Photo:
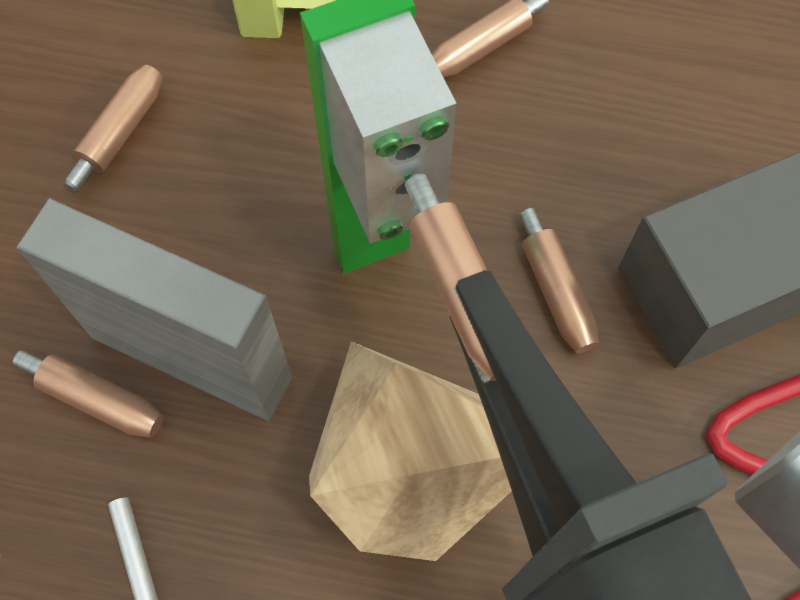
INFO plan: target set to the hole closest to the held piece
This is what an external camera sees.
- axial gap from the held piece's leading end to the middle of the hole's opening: 1 mm
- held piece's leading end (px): [414, 178]
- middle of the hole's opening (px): [407, 187]
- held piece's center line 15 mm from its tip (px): [439, 231]
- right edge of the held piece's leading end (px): [421, 174]
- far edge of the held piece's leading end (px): [415, 181]
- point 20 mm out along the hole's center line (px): [440, 257]

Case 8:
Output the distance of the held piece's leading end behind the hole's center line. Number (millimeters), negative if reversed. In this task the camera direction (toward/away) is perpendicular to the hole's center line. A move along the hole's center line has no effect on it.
-5

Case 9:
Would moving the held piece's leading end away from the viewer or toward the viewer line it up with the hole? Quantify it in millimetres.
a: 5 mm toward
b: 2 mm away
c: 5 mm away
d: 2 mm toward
c
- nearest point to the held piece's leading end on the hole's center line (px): [408, 190]
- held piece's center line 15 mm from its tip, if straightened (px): [439, 231]
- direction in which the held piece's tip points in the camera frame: [-0.39, -0.86, 0.33]
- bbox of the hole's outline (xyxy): [395, 179, 419, 194]
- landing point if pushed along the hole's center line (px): [412, 175]

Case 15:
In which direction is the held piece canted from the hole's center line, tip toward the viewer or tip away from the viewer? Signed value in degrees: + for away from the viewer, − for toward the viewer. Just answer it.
0
